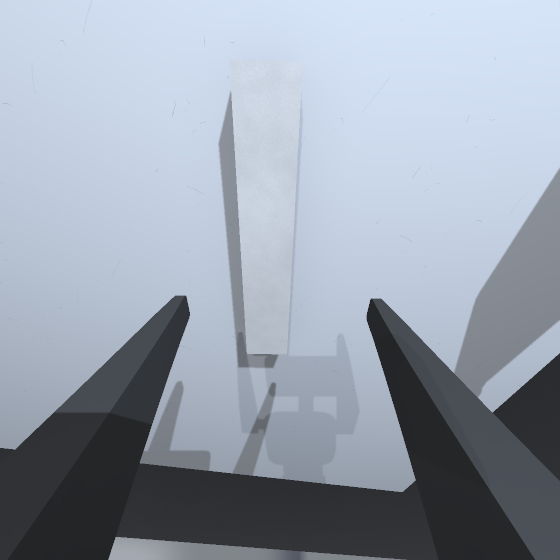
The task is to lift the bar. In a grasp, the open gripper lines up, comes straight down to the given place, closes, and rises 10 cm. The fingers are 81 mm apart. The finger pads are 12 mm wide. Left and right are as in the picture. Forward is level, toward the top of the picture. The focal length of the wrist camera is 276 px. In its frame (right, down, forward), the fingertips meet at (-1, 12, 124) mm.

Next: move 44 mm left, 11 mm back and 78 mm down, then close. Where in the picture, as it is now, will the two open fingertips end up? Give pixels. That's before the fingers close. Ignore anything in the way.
(160, 248) and (275, 250)

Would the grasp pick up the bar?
No
